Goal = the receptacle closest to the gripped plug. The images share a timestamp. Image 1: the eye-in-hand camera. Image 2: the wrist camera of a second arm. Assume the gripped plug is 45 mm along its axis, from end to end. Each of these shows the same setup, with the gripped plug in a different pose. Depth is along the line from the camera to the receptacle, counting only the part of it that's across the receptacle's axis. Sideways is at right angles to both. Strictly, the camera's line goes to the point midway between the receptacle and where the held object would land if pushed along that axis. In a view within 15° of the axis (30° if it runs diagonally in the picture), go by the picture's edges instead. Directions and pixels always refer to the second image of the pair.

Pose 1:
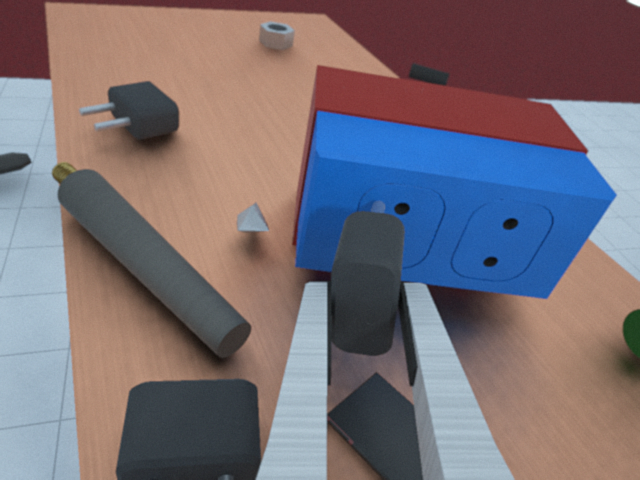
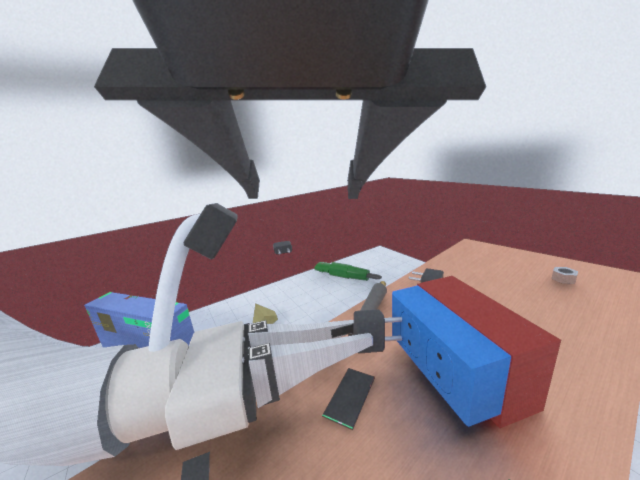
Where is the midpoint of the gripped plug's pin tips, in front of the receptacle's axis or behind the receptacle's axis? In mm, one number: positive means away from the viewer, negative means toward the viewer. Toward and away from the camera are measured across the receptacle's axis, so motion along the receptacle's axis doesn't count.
4.3
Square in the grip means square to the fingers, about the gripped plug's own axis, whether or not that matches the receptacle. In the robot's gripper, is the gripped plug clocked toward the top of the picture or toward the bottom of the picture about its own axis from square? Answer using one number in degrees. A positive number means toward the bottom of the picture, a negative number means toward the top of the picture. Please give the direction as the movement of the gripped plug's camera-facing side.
0
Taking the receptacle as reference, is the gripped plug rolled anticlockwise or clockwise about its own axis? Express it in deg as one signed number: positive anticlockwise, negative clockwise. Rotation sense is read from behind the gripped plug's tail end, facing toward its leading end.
9
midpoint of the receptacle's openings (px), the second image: (409, 334)
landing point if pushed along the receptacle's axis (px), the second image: (405, 327)

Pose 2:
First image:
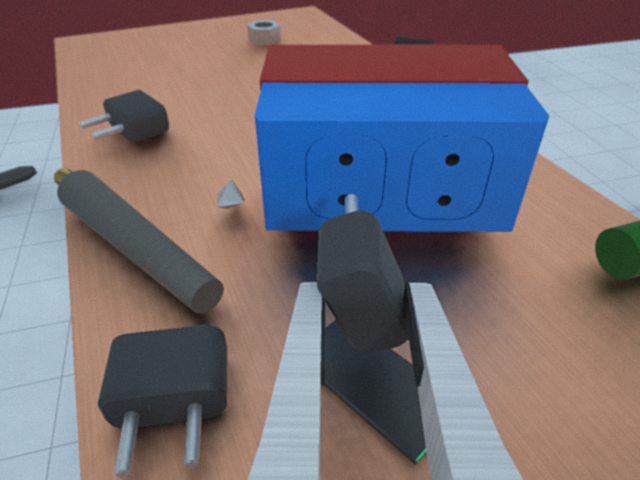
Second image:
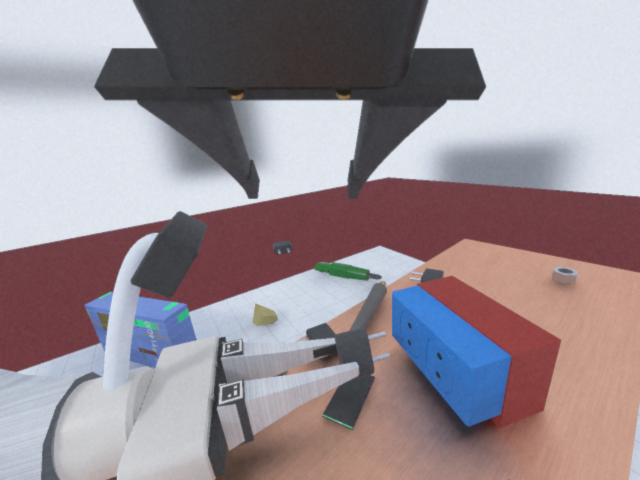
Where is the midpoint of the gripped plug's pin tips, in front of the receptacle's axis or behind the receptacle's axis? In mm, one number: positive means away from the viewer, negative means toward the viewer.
-3.8
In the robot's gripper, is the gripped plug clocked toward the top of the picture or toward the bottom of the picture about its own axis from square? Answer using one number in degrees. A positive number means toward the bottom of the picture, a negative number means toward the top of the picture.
-23
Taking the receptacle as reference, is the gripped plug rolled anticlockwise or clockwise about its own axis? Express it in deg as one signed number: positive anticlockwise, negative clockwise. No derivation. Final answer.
23
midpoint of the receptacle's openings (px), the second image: (409, 334)
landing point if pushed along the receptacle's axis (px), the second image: (412, 337)

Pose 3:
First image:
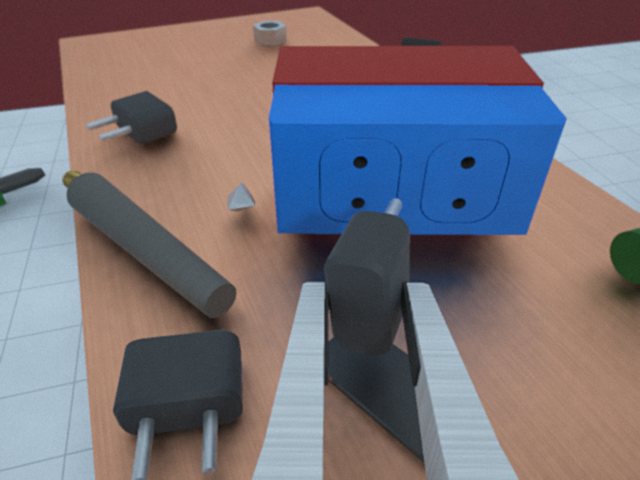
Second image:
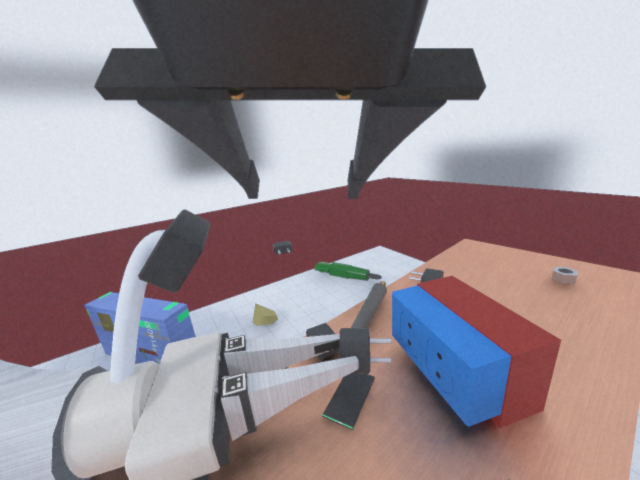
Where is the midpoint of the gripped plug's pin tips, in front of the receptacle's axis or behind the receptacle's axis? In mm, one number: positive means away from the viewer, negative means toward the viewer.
-7.9
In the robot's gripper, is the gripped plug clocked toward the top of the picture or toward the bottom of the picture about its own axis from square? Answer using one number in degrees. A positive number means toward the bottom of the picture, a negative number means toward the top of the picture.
-6
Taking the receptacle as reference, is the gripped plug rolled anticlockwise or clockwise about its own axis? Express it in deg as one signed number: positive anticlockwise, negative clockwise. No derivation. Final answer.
6
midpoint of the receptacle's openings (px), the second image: (409, 334)
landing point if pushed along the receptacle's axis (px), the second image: (417, 343)

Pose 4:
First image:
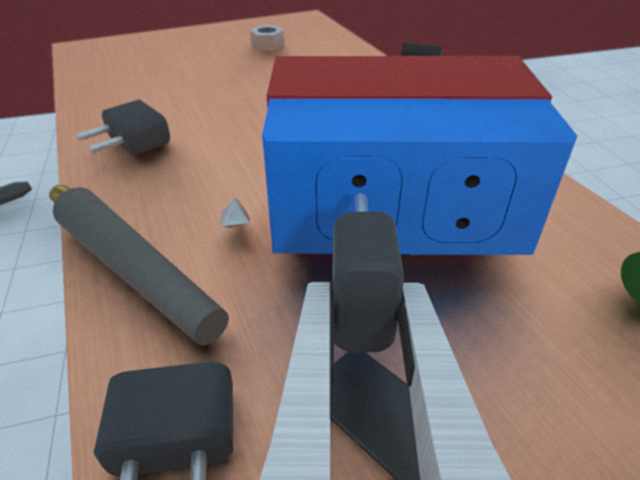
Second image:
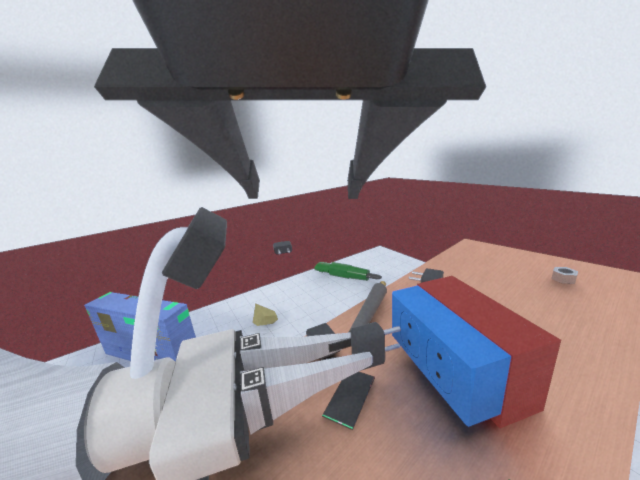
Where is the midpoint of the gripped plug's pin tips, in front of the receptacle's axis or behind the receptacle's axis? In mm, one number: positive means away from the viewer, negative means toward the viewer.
0.0
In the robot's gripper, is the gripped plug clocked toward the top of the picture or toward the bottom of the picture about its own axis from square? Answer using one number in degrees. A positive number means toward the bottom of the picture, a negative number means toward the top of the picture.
0
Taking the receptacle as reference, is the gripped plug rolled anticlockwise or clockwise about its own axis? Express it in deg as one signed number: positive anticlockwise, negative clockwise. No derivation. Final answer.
0
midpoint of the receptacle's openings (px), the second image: (409, 334)
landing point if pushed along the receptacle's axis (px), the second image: (409, 334)

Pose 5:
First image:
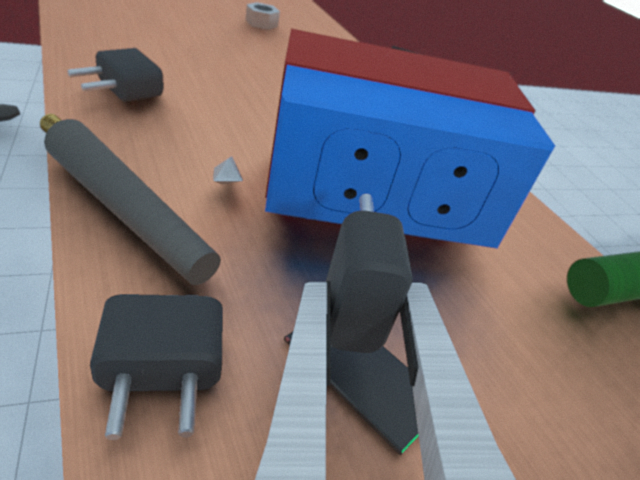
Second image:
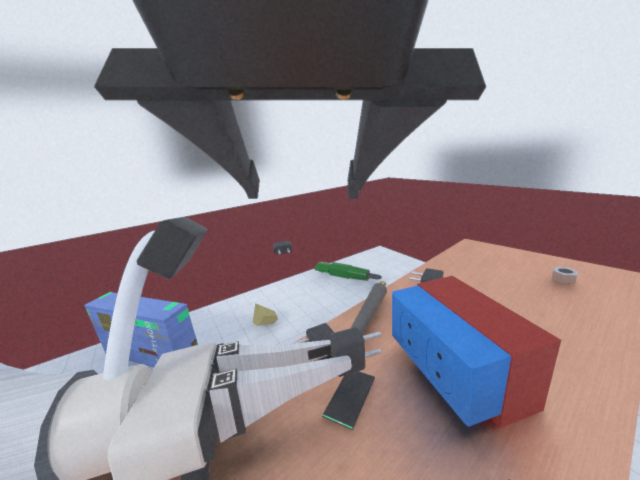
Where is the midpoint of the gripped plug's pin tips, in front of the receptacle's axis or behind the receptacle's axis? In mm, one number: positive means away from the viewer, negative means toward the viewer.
-0.1
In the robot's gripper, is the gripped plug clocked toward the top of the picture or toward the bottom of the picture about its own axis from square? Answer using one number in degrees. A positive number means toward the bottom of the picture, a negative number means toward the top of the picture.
11
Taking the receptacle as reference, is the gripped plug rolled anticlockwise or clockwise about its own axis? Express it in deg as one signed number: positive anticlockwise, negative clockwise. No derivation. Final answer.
0
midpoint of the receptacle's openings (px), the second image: (409, 334)
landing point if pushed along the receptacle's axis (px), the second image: (409, 334)

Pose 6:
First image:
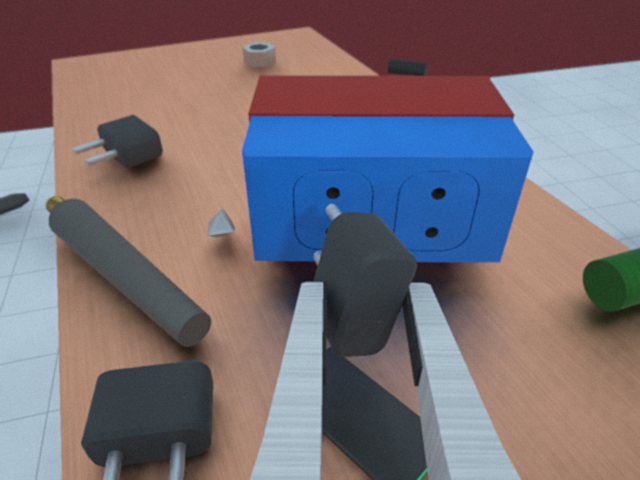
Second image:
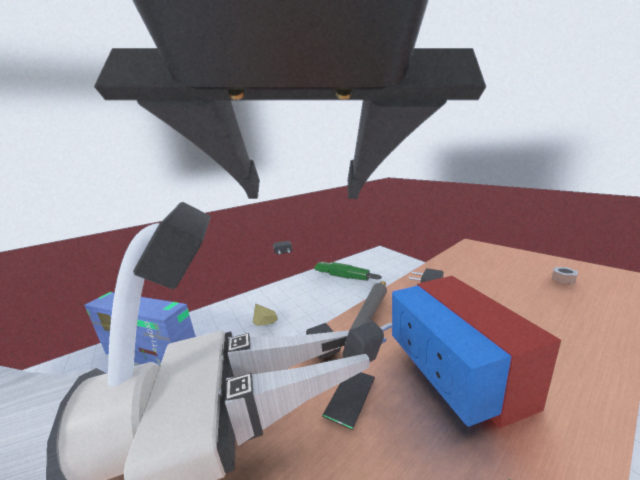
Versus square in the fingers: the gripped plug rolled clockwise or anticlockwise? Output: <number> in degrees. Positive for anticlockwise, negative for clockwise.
-14
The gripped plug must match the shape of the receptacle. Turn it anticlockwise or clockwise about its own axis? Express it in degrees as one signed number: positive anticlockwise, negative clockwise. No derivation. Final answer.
15
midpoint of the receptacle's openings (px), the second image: (409, 334)
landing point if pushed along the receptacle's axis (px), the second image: (407, 326)
